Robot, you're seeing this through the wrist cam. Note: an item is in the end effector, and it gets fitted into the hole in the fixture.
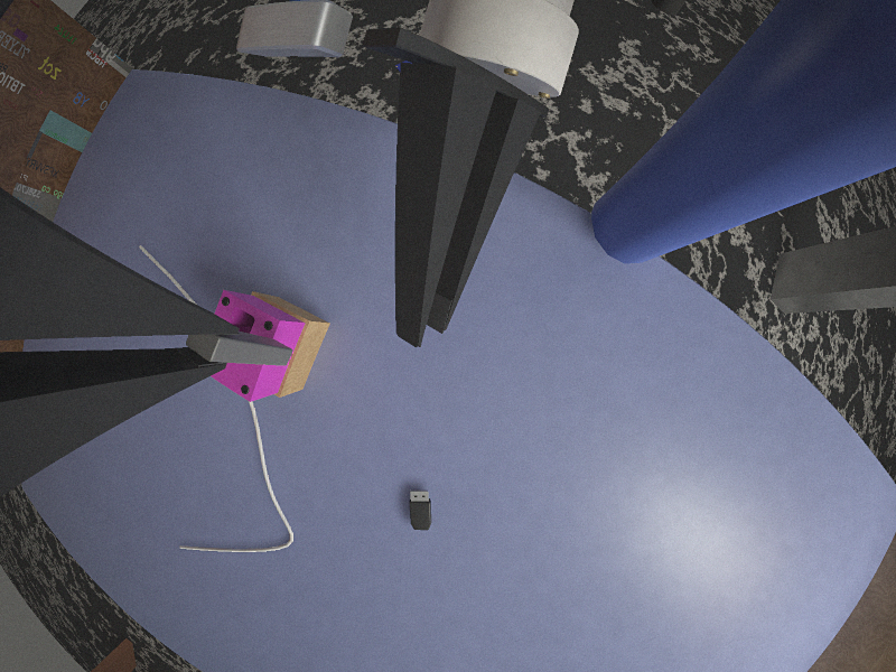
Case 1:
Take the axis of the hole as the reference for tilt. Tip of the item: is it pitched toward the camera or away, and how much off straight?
Away, 3°
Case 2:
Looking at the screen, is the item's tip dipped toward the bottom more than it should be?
Yes
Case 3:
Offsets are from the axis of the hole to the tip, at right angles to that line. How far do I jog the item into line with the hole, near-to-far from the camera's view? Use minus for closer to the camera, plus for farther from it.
+31 mm
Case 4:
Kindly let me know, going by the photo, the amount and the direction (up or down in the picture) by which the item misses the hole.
Down, 17 mm
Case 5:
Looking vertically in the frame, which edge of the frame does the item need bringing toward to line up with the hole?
The top edge
